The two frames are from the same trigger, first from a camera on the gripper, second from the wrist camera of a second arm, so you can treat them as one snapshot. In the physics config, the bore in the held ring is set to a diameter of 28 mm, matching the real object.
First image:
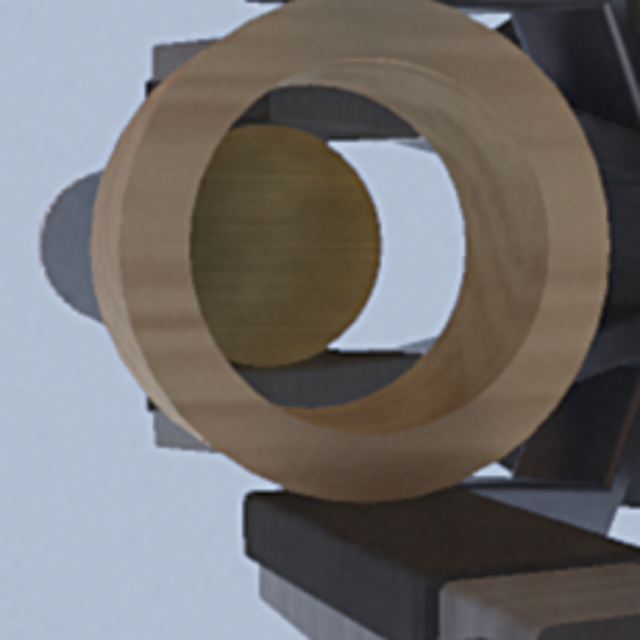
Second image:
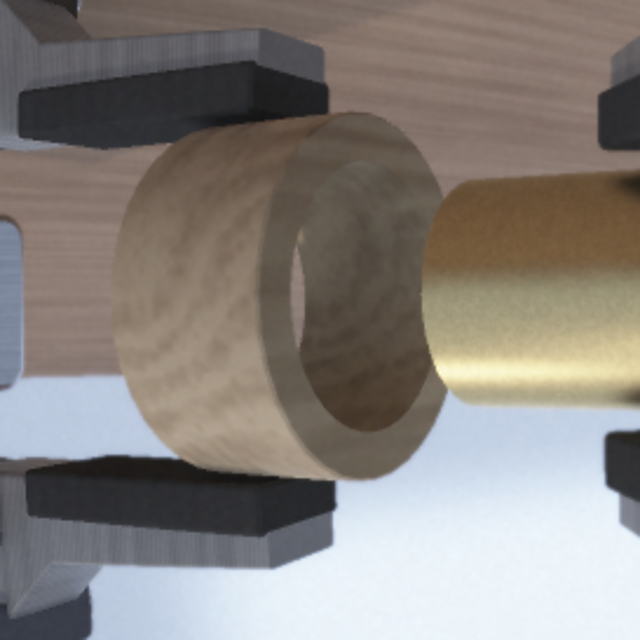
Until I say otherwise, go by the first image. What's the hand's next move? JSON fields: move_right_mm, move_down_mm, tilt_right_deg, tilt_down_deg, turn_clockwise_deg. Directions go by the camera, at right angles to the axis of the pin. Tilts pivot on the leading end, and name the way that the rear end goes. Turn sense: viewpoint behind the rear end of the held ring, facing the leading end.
{"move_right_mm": -1.3, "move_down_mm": -0.1, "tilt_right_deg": -1, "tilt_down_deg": 0, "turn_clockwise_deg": 0}
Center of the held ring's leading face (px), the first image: [311, 246]
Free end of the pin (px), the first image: [266, 245]
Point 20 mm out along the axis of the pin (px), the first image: [319, 245]
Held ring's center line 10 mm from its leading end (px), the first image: [343, 246]
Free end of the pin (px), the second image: [481, 293]
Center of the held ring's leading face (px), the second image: [372, 296]
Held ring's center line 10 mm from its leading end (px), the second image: [294, 298]
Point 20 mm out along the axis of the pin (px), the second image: [318, 296]
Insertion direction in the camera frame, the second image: [0.91, -0.01, -0.41]
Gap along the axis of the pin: 12.1 mm
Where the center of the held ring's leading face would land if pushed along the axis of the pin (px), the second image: [474, 294]
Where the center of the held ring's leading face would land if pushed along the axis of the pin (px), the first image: [280, 246]
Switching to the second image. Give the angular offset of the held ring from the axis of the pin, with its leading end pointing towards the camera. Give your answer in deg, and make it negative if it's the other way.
-1
